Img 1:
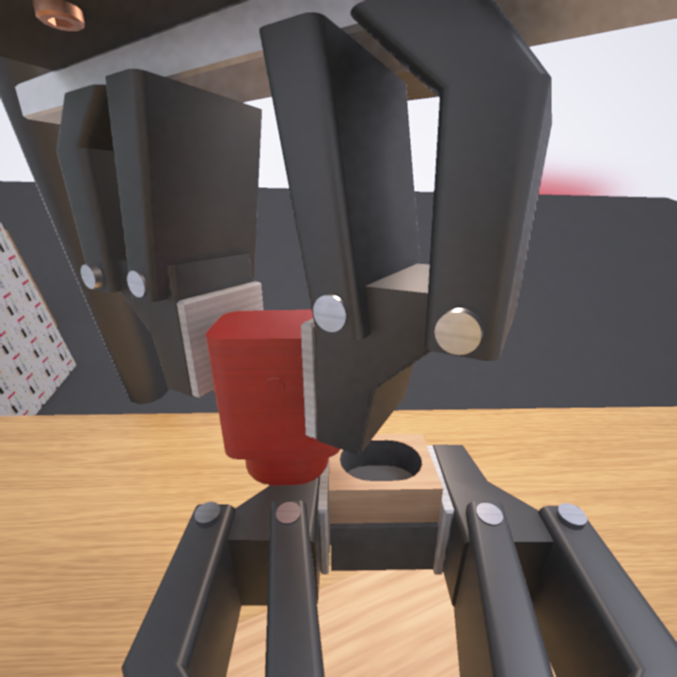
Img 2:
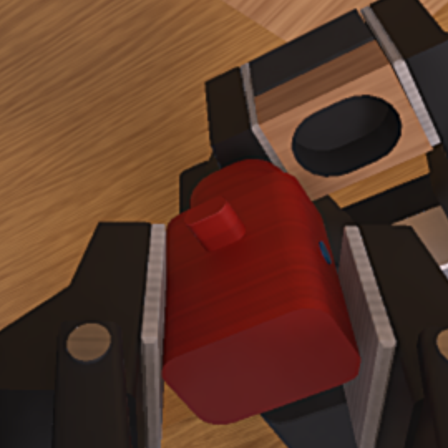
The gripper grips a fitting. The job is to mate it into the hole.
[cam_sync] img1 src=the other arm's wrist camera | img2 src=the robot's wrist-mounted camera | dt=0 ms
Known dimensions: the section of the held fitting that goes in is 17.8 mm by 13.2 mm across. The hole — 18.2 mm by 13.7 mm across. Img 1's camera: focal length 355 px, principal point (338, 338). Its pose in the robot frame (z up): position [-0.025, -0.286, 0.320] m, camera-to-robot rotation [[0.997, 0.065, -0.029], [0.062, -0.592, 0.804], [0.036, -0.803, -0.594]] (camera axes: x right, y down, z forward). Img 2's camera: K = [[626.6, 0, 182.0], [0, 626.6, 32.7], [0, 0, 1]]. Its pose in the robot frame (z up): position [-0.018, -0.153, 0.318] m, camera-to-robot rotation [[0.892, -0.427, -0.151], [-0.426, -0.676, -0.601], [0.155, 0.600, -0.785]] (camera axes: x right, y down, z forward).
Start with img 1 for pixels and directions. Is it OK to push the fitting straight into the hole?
No. Swing the fitting's back end 2° away from the camera, pivoting on its leading end. Shift the fitting 20 mm right and 1 mm away from the camera. Then push it straight in.

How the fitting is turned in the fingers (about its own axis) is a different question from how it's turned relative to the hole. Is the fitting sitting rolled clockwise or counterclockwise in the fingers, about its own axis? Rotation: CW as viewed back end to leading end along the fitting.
Counterclockwise
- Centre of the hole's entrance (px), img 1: (380, 458)
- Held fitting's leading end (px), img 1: (288, 463)
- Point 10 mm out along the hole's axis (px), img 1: (382, 420)
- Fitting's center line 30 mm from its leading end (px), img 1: (278, 335)
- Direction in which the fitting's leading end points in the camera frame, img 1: [0.01, 0.92, 0.38]
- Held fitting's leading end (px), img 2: (240, 194)
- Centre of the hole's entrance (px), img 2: (346, 137)
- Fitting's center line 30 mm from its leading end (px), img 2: (259, 353)
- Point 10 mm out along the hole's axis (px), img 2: (360, 175)
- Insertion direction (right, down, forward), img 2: [0.02, -0.42, 0.91]
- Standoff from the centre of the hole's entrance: 0 mm
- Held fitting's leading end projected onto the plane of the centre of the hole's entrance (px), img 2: (240, 192)
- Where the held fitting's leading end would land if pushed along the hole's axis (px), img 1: (288, 464)

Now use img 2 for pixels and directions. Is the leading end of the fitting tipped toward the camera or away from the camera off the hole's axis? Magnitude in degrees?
Toward, 2°
